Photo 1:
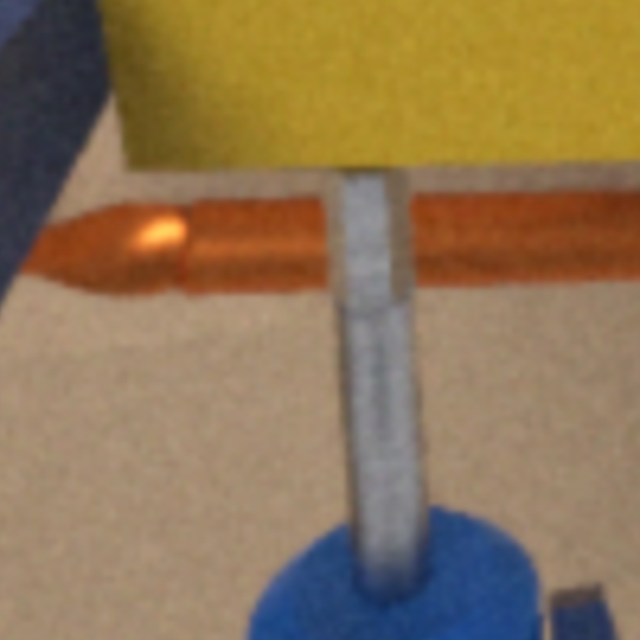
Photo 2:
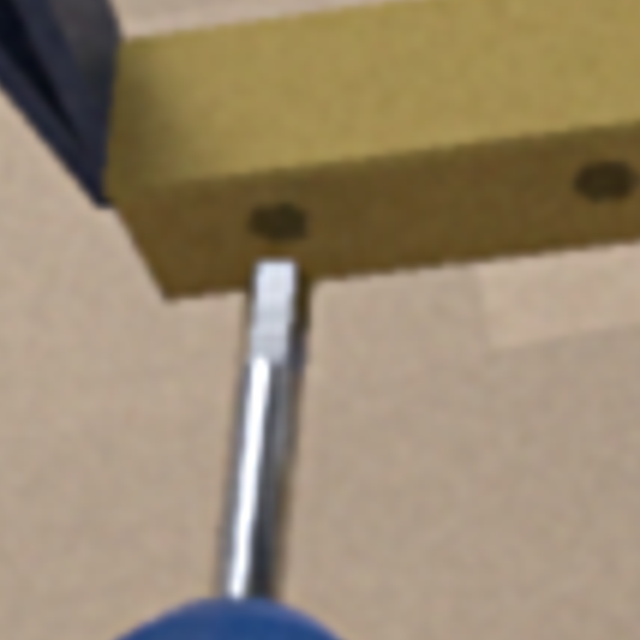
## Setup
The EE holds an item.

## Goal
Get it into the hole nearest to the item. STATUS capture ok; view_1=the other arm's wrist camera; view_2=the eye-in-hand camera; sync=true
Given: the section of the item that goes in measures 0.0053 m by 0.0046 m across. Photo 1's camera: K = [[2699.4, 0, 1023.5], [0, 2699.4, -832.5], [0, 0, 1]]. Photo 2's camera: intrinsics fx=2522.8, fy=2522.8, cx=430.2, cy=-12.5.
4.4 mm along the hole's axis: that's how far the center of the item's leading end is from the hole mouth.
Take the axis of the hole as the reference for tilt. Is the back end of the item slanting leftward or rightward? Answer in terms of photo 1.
It slants leftward.

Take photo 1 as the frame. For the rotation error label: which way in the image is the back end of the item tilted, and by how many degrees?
Left, 2°
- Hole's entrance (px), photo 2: (280,223)
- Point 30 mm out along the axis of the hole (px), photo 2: (264,572)
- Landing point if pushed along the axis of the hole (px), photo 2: (282,231)
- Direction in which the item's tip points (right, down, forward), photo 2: [0.04, -0.70, 0.71]

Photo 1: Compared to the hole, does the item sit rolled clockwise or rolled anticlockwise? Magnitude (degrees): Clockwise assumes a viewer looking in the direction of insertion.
Hard to tell from this view: somewhere between 27° clockwise and 1° anticlockwise. I'd look again from closer, or from another side.
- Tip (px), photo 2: (280,278)
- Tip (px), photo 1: (364,154)
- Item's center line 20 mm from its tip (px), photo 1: (382,419)
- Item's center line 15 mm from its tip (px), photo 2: (263,439)
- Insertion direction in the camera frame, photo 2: [0.00, -0.76, 0.65]
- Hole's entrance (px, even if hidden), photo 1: (355,108)

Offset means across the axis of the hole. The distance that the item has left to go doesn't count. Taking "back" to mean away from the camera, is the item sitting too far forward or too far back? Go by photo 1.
too far back

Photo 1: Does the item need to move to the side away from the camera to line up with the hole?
No
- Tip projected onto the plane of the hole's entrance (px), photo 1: (357,97)

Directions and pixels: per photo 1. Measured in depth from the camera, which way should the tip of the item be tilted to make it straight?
Toward the camera

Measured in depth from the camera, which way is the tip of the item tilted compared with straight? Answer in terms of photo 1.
Away from the camera
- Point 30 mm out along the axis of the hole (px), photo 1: (400,476)
